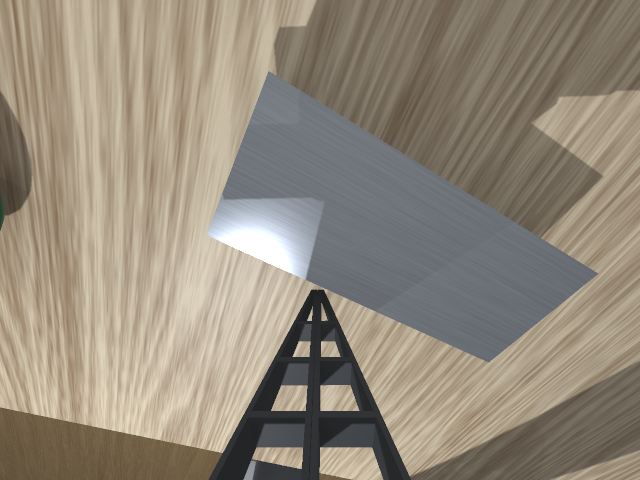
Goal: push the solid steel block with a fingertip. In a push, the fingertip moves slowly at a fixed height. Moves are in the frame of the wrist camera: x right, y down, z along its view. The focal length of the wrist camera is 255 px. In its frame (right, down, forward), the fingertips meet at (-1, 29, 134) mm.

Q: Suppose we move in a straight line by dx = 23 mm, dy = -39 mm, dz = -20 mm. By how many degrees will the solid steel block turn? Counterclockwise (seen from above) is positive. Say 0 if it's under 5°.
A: -19

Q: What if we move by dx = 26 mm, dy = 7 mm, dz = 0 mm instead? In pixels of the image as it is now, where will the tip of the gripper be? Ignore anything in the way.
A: (367, 308)
